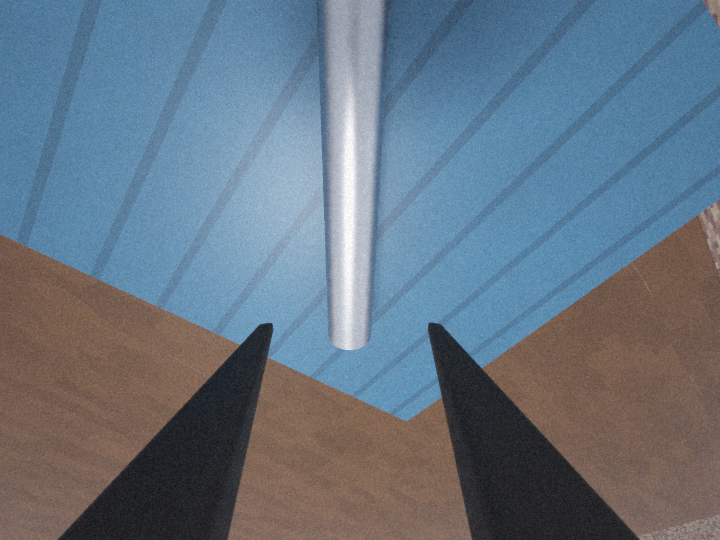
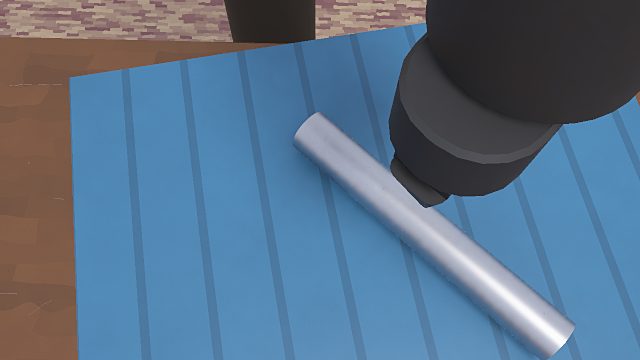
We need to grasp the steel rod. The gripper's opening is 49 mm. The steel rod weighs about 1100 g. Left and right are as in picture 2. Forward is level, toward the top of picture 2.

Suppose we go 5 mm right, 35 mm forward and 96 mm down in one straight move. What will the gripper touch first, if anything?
The steel rod
